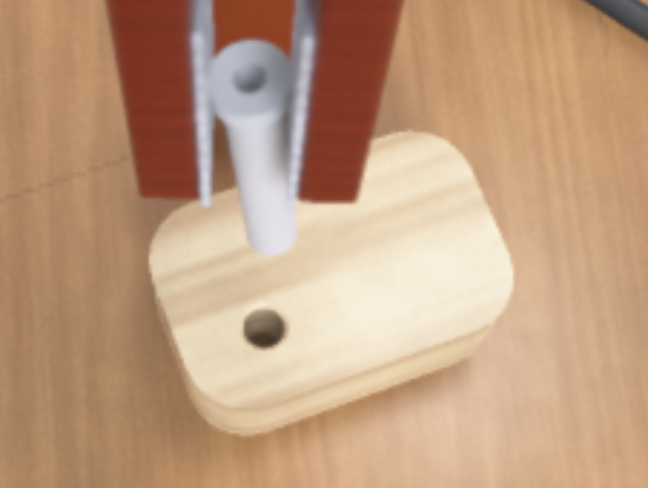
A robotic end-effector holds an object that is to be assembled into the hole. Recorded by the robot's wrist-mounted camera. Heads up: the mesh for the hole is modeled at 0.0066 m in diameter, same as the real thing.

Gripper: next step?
Swing the object's top 6° right and 3° toward the camera, pivoting on its bottom. Shift the object 2 mm away from the camera. Then push it straight in.
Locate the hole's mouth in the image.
(264, 326)
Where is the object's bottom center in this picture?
(271, 232)
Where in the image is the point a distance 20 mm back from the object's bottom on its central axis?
(258, 140)
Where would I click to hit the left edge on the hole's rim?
(243, 324)
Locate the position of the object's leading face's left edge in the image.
(246, 232)
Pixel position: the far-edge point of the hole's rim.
(265, 306)
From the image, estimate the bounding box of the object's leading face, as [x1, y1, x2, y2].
[246, 209, 296, 255]
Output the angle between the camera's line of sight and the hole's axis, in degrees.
20°
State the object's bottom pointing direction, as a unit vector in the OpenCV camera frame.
[0.09, 0.24, 0.97]
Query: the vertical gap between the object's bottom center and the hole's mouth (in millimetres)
37 mm
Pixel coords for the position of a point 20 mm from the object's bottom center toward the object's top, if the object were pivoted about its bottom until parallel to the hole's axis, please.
(278, 150)
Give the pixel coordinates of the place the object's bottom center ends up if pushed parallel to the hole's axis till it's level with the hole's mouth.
(263, 336)
